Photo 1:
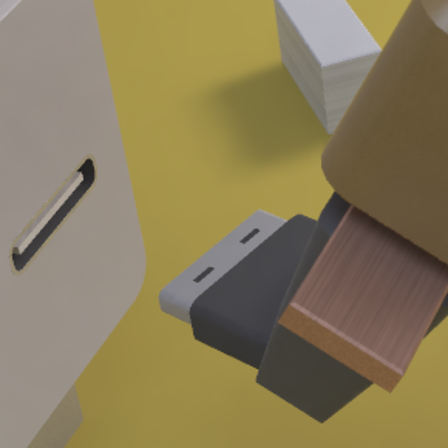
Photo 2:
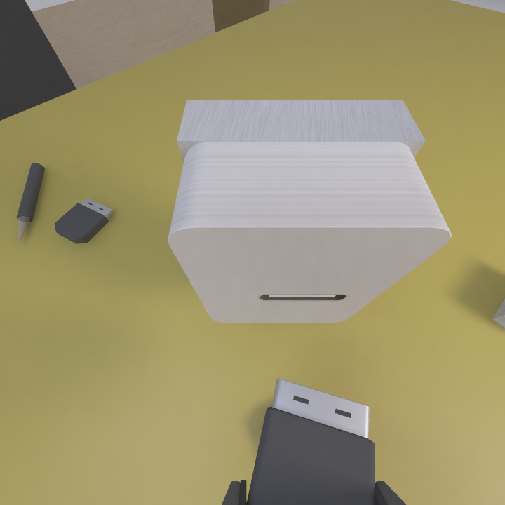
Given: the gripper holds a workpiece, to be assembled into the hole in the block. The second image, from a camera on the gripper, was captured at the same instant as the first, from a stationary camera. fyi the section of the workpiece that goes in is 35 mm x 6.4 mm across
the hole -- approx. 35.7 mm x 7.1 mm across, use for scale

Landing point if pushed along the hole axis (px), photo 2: (310, 304)
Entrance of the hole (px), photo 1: (54, 213)
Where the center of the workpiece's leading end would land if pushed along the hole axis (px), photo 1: (75, 233)
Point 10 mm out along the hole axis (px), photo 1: (94, 220)
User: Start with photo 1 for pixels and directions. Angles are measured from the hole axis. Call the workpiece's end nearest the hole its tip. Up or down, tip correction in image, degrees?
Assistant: Down 11°
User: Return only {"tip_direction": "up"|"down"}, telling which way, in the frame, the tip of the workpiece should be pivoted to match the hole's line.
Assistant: {"tip_direction": "down"}
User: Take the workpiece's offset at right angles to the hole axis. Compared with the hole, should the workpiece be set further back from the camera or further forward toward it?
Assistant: Further forward
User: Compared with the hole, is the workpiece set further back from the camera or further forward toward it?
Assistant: Further back
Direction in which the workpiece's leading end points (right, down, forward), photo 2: [0.27, -0.84, 0.48]
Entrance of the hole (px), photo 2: (302, 297)
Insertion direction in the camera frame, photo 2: [0.00, -0.87, 0.50]
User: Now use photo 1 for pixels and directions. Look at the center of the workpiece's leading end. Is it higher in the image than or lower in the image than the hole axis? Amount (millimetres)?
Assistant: Lower, 4 mm
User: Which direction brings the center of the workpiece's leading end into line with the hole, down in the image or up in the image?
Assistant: Up
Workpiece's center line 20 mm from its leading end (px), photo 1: (283, 290)
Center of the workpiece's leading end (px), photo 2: (321, 391)
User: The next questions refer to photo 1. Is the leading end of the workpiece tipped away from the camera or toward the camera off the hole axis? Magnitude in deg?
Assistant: Away, 12°
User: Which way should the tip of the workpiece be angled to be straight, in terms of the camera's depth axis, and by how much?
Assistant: Toward the camera, 12°
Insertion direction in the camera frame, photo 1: [-0.92, -0.16, 0.35]
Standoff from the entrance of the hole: 35 mm
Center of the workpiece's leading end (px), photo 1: (212, 259)
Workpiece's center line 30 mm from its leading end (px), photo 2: (309, 493)
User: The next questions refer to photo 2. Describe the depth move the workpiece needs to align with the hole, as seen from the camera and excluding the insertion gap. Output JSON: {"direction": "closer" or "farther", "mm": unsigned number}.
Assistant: {"direction": "closer", "mm": 11}
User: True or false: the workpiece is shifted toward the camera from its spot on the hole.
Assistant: False
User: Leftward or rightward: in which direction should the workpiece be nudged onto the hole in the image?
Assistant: Leftward
